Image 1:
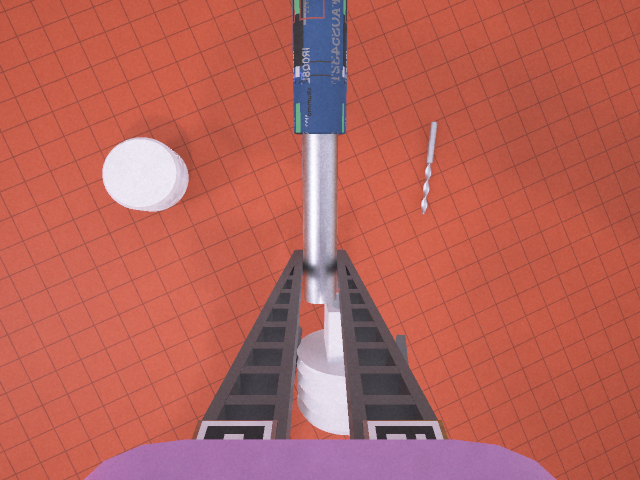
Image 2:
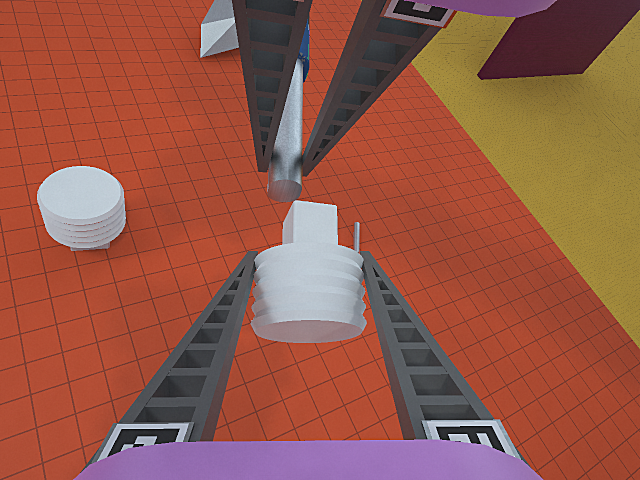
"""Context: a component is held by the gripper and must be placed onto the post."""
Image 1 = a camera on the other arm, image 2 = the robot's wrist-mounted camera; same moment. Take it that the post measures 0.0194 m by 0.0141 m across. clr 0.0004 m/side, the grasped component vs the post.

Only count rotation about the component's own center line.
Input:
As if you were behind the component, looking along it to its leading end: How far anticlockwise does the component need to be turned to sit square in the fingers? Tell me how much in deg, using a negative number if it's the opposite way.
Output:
+15

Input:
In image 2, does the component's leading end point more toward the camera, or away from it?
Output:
Away

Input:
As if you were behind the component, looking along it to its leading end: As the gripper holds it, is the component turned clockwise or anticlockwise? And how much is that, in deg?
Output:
15 degrees clockwise

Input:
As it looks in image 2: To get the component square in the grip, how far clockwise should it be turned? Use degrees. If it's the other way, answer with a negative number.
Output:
-15

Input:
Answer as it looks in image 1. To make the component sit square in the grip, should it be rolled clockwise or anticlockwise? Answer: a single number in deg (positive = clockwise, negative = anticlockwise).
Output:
+15
